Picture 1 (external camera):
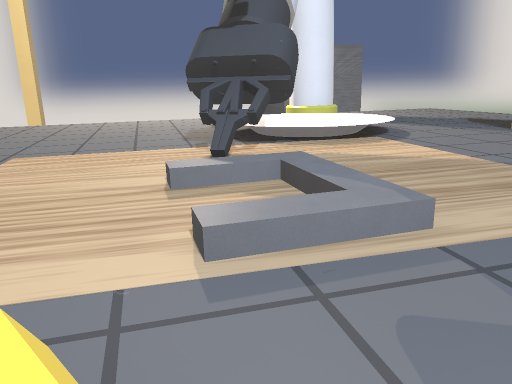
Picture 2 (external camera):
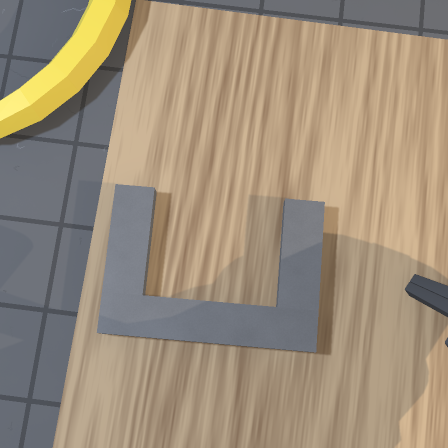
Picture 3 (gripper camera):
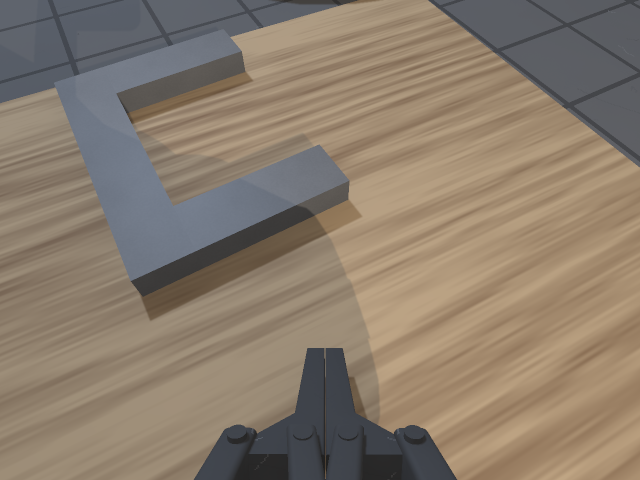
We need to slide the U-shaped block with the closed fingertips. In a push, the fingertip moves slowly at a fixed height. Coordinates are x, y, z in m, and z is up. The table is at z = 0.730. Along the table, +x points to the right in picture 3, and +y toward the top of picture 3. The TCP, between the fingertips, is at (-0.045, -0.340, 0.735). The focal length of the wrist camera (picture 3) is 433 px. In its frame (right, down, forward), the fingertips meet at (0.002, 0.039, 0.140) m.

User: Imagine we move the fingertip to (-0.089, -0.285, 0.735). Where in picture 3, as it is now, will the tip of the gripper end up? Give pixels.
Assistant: (213, 223)

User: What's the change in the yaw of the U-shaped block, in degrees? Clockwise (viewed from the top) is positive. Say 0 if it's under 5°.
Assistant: 0

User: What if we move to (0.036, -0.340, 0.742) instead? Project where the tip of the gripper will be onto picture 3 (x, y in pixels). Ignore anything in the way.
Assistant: (588, 352)

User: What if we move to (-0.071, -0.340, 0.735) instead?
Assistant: (246, 360)

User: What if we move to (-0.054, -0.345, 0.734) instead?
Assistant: (296, 377)
